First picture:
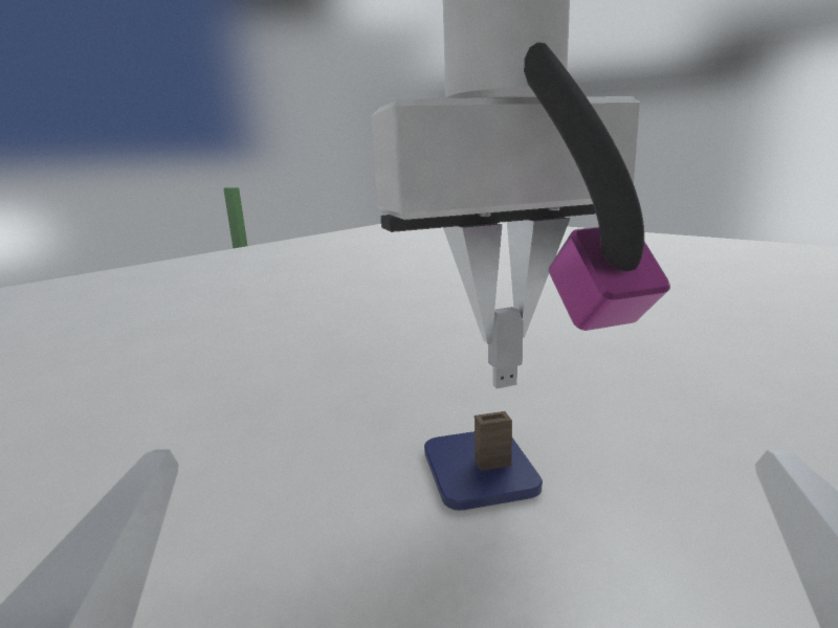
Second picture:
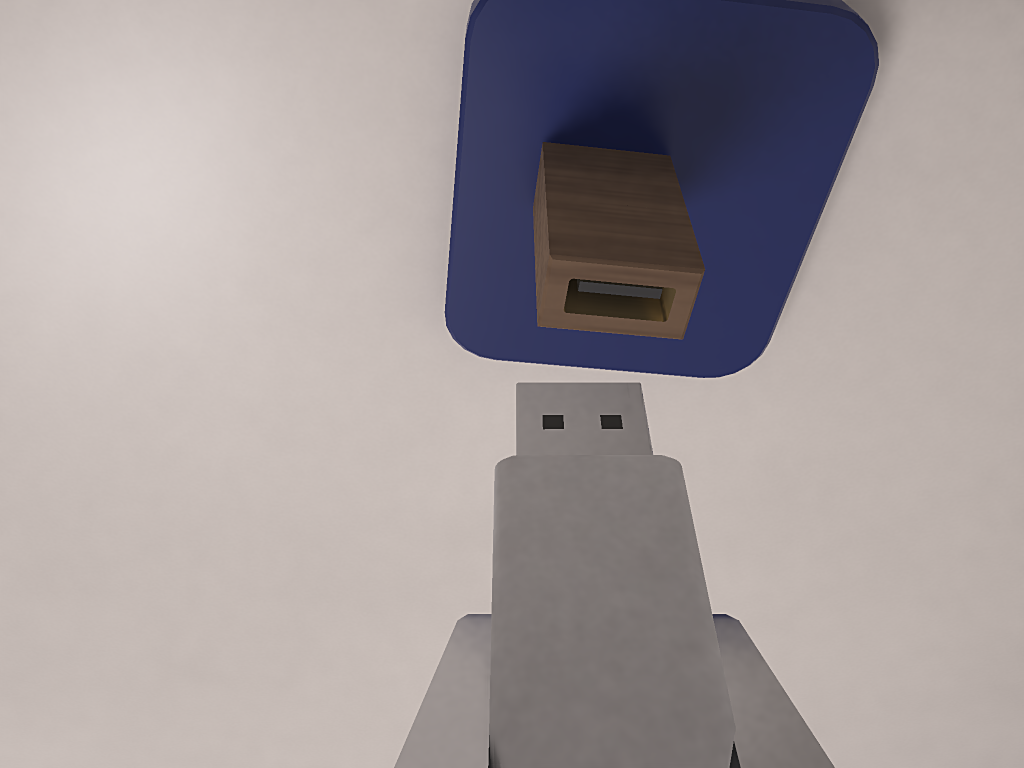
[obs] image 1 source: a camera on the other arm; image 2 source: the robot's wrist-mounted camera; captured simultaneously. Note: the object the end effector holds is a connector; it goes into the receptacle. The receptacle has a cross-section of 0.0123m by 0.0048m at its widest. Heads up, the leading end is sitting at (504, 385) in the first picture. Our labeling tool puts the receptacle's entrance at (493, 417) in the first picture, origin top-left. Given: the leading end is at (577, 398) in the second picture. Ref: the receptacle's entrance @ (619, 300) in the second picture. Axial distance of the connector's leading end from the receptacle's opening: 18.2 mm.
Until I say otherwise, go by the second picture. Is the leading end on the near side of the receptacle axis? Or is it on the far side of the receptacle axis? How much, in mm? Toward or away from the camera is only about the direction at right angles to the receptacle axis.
Near side, 2 mm
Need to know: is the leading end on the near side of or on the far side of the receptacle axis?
Near side
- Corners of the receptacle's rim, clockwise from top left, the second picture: (569, 278), (677, 288), (667, 322), (563, 312)
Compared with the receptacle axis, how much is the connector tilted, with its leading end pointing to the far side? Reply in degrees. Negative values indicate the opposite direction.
0.0
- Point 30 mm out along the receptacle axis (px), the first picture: (493, 365)
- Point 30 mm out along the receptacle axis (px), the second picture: (652, 500)
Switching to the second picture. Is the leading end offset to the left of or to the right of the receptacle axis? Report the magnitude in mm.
Left, 6 mm
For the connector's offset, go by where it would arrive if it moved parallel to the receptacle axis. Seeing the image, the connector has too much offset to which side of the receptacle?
The left
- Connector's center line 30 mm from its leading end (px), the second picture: (602, 684)
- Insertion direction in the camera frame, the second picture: [0.00, -0.66, 0.75]
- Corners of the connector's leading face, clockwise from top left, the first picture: (492, 385), (513, 381), (517, 385), (496, 389)
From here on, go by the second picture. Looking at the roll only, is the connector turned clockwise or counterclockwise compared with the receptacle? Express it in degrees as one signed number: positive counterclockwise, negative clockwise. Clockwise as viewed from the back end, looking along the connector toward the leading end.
6.6
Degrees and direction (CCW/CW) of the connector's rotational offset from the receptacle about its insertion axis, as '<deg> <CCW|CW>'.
6.6 CCW
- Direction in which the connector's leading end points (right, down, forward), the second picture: [0.00, -0.66, 0.75]
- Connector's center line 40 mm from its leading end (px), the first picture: (505, 312)
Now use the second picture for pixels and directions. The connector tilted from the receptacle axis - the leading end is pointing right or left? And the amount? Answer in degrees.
0.0°
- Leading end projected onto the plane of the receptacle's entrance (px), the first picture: (504, 416)
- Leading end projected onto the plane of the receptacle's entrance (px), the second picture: (568, 289)
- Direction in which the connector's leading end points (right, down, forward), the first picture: [0.04, 0.95, 0.31]
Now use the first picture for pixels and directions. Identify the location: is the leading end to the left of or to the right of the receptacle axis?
Right
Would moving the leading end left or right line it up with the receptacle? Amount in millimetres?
Left, 6 mm
